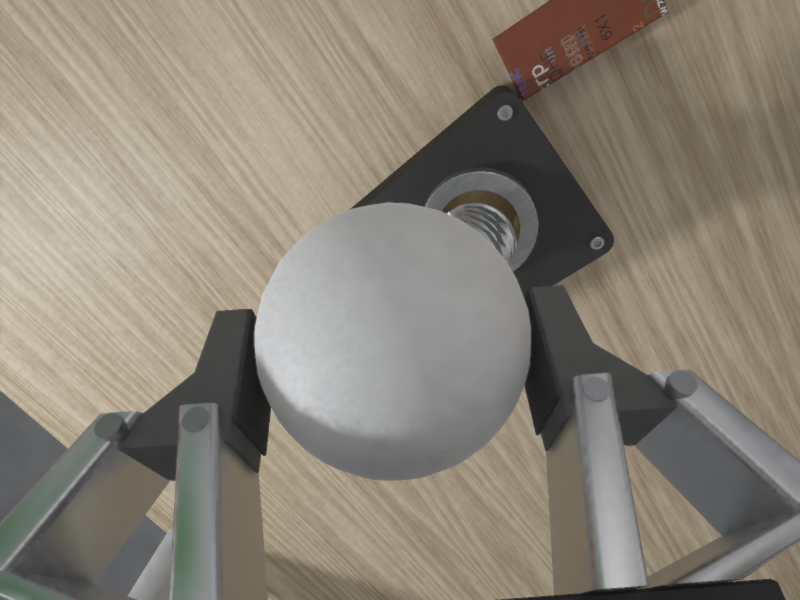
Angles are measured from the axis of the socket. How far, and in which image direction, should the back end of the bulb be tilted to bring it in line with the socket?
18° to the right
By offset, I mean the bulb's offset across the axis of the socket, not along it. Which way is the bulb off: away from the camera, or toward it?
away
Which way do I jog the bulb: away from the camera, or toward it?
toward
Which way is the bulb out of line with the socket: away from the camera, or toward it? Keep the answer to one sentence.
It is out of line away from the camera.
